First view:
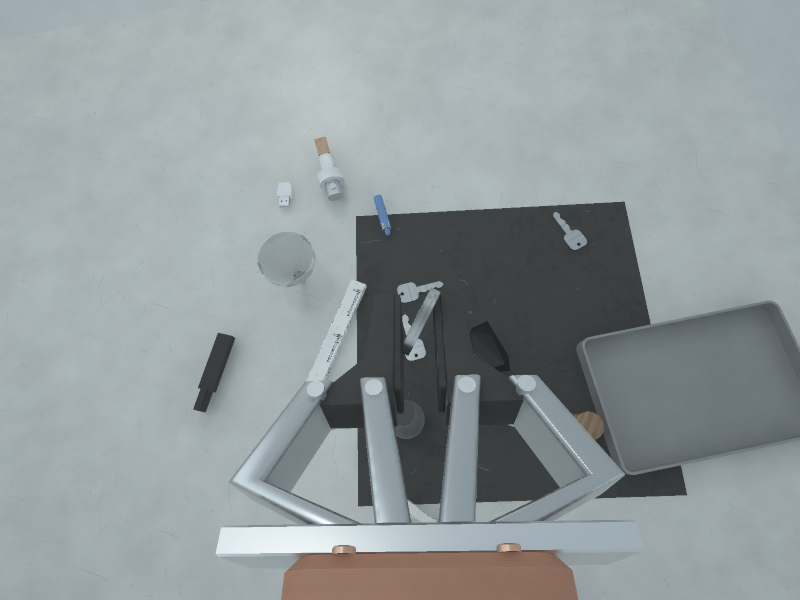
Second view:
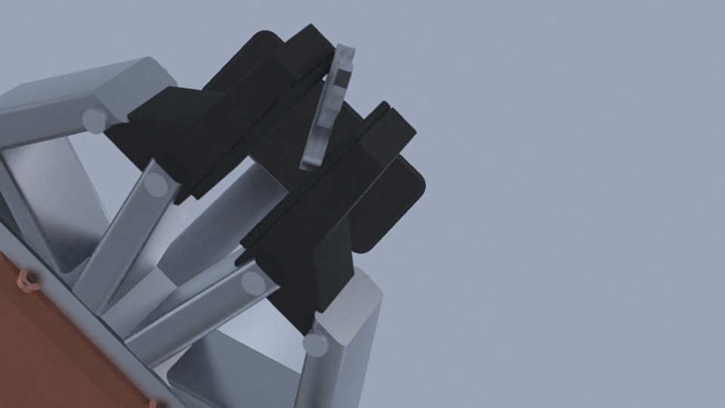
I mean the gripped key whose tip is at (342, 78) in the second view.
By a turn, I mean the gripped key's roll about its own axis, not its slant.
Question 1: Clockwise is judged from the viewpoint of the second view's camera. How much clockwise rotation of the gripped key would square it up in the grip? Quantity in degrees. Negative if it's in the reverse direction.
29

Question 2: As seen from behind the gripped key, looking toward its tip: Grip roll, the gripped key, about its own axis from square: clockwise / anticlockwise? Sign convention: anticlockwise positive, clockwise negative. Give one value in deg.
-29
